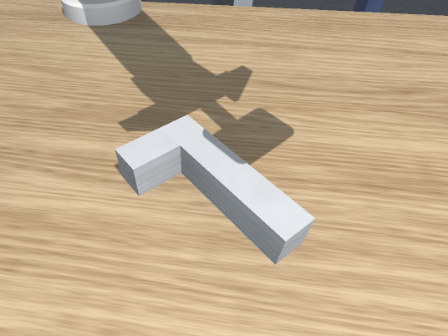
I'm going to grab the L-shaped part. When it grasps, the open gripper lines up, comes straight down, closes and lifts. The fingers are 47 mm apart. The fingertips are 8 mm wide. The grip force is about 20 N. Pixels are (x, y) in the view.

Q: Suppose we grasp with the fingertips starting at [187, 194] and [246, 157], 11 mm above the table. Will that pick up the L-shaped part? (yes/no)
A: yes
